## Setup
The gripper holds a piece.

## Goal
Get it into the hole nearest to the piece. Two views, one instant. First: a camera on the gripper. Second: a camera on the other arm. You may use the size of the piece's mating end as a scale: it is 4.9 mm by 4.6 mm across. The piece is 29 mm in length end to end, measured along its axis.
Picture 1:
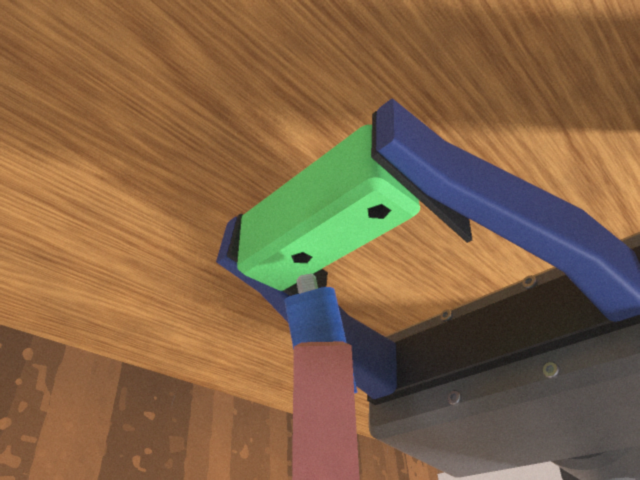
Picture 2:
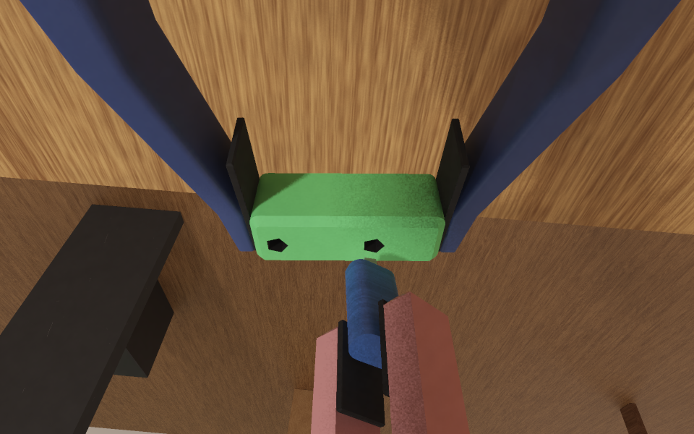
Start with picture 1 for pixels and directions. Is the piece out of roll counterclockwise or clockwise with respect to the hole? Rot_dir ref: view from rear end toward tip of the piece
Clockwise
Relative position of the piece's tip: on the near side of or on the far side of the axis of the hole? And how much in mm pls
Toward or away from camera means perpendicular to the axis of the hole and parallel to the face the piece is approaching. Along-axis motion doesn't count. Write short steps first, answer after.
Picture 1: tip at (305, 276), hole at (301, 258)
Picture 2: tip at (368, 264), hole at (373, 245)
Let g be the gap along the axis, d the offset away from picture 1's camera, and s the offset to the right in picture 1
s ≈ 1.1 mm
In picture 1 it looks 4.6 mm out along the axis: 0.83 g + 0.55 d = 4.6
In picture 2 it looks 4.7 mm out along the axis: 0.77 g - 0.4 d - 0.51 s = 4.7
Solving: g = 6.3 mm, d = -1.1 mm
Answer: Near side, 1.1 mm
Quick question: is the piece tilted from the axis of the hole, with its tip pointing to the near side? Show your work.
If it were straight, the piece would be seen about 59° from end-on
It's seen about 72° from end-on
Its rear end leans 72 - 59 = 13° to the far side, so its tip points to the near side
Answer: Yes
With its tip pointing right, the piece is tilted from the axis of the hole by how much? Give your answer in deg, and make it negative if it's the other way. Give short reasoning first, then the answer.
Tip at (305, 276)
10 mm back along its center line: (313, 315)
If it were straight, that would be at (306, 313)
The difference has a component of 7.9 px right
At about 4.22 px/mm, that's 7.9 / 4.22 = 1.9 mm
Its rear end leans asin(1.9 / 10) = 11° that way, so its tip points left
Answer: -11
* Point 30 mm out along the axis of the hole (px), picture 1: (301, 371)
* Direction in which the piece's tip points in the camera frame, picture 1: [-0.20, -0.90, 0.38]
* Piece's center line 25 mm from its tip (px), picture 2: (377, 337)
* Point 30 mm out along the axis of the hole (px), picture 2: (378, 352)
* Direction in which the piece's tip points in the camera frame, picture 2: [-0.03, -0.49, 0.87]
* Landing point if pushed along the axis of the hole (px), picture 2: (367, 245)
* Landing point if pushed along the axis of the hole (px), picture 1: (305, 255)
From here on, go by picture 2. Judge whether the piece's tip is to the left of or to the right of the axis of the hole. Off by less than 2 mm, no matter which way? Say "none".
none
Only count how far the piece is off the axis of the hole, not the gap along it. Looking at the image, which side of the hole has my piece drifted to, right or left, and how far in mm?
Left, 1.5 mm
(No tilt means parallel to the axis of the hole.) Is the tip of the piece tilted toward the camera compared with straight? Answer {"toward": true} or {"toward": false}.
{"toward": false}
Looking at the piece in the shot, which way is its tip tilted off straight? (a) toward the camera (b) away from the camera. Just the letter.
b
